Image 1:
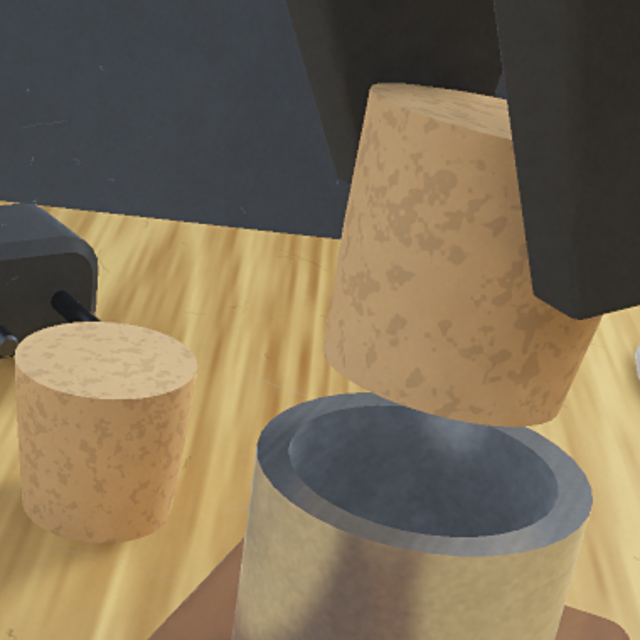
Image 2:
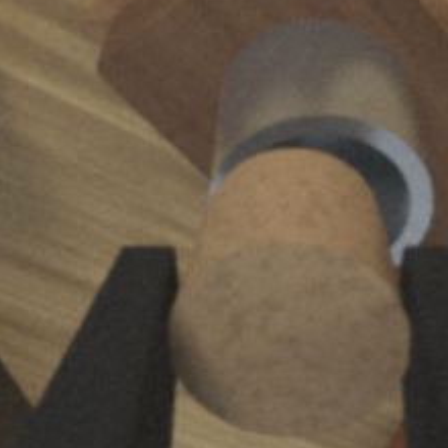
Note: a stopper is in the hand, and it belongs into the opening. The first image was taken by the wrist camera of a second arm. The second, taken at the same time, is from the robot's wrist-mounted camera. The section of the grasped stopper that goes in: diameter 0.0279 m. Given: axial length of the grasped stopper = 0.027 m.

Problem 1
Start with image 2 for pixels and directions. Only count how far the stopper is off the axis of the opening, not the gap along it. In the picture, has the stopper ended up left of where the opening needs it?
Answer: Yes

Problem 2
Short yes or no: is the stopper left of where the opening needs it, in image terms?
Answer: Yes

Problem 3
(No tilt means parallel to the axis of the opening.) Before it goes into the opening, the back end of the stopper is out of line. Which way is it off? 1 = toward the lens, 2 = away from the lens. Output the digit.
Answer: 1

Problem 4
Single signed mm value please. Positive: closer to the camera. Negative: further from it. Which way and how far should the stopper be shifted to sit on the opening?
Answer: -3.5
